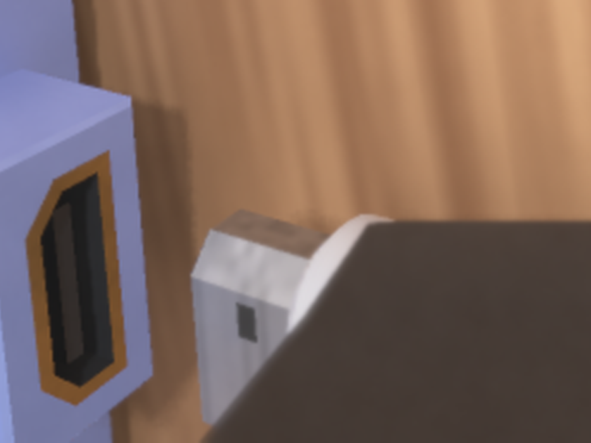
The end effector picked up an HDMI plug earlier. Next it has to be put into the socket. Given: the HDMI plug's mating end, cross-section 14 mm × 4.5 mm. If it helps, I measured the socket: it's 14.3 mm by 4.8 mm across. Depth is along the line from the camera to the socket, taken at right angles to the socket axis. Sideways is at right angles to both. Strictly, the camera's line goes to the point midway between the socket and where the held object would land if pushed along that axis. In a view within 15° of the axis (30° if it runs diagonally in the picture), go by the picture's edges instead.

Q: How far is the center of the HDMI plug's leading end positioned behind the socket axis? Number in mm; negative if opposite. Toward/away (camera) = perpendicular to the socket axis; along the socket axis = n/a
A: 0.4
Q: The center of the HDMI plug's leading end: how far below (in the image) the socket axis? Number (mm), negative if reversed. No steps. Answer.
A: -0.6
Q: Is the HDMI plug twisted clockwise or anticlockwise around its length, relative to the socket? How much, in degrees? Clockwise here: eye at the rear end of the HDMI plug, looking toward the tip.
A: 0 deg
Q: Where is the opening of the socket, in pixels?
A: [77, 287]
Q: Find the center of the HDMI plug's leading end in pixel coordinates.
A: [219, 328]
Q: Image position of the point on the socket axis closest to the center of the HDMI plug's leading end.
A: [211, 337]
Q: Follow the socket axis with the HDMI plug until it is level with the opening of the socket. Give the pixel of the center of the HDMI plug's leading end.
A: [85, 279]
